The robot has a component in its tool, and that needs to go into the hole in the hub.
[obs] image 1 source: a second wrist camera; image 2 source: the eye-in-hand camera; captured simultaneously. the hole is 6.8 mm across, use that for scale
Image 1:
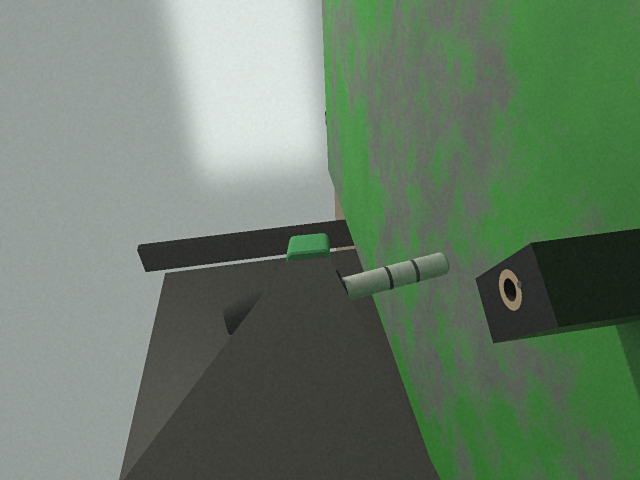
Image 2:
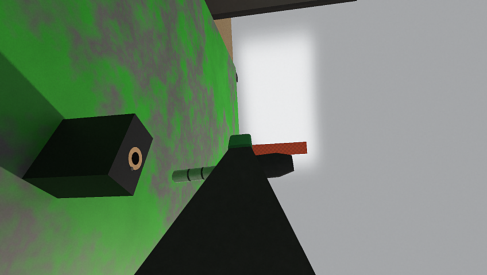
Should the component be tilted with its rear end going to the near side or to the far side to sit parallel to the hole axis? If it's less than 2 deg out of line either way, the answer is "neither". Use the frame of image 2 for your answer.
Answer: far side

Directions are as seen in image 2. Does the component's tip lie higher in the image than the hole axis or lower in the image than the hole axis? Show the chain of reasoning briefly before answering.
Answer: Tip at (174, 176), hole at (135, 158)
Gap along the axis ≈ 19.3 mm
Pushed straight in, it lands at (139, 178)
Its miss has a component of 20.1 px toward the bottom of the picture
Scale that way ≈ 1.91 px/mm
Offset = 20.1 / 1.91 = 10.5 mm
=> lower

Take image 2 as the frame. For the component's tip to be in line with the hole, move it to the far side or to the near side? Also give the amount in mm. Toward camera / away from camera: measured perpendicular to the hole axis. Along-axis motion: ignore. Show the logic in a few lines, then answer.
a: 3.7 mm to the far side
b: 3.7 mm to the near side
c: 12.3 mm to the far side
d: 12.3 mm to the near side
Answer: Image 2: tip at (174, 176), hole at (135, 158)
Image 1: tip at (445, 262), hole at (509, 289)
Let g be the gap along the axis, d the offset away from image 2's camera, and s the offset downward in image 2
s ≈ 10.5 mm
In image 2 it looks 18.0 mm out along the axis: 0.84 g + 0.54 d - 0.02 s = 18.0
In image 1 it looks -9.7 mm across the axis (down is positive): -0.75 d - 0.66 s = -9.7
Solving: g = 19.3 mm, d = 3.7 mm
=> b

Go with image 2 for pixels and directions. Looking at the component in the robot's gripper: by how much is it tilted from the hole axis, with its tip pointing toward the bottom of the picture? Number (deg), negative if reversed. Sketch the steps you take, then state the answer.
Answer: Tip at (174, 176)
50 mm back along its center line: (268, 165)
If it were straight, that would be at (270, 172)
The difference has a component of 7.1 px toward the top of the picture
At about 2.09 px/mm, that's 7.1 / 2.09 = 3.4 mm
Its rear end leans asin(3.4 / 50) = 4° that way, so its tip points toward the bottom of the picture
=> 4
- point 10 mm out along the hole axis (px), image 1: (476, 294)
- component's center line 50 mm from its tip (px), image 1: (268, 309)
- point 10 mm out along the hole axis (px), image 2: (153, 157)
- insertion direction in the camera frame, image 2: [-0.99, 0.06, 0.13]
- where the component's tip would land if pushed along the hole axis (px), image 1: (512, 253)
